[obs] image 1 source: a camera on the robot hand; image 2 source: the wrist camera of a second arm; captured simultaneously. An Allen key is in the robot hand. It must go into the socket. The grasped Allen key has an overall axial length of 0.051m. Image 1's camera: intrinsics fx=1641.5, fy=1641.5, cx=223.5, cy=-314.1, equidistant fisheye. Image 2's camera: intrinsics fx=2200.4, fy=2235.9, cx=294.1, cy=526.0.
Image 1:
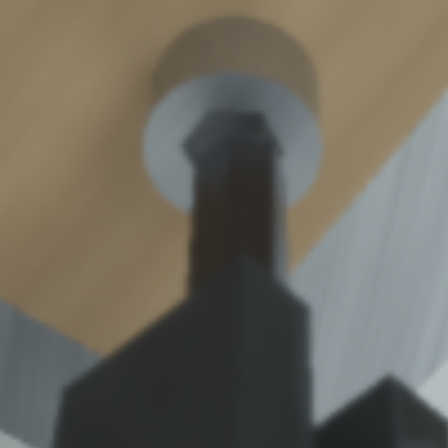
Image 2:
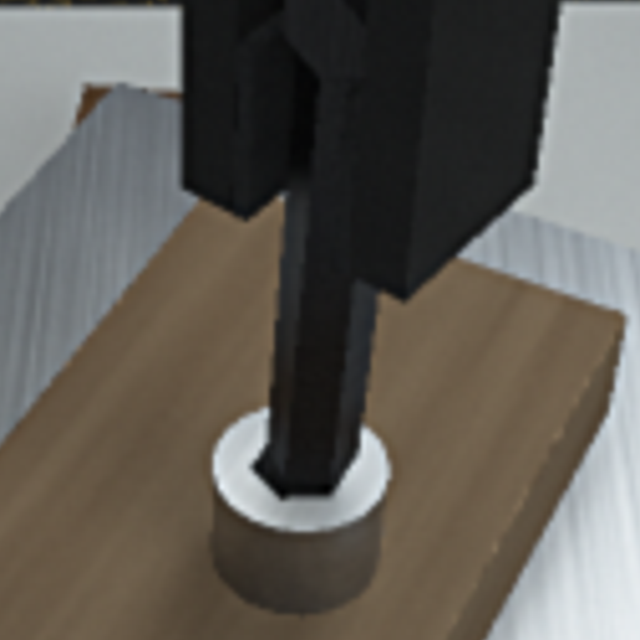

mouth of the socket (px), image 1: (232, 150)
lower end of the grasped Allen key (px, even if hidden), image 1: (241, 166)
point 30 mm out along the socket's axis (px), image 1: (219, 373)
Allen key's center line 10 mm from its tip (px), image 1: (239, 242)
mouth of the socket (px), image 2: (300, 466)
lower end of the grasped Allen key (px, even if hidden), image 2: (311, 454)
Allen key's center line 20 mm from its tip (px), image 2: (329, 284)
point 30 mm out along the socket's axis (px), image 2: (317, 179)
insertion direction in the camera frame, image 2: [-0.04, 0.69, 0.73]
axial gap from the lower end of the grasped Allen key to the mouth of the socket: 1.8 mm
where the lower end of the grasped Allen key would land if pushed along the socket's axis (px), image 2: (310, 469)
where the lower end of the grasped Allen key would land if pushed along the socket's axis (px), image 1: (241, 155)
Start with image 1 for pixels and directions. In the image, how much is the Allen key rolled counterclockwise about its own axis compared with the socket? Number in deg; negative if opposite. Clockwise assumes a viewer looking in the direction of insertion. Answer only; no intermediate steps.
-11
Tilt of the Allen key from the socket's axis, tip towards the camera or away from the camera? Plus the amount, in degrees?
5 degrees towards
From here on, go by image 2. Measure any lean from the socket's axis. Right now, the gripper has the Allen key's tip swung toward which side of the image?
Left
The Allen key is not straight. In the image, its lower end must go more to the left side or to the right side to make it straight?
right
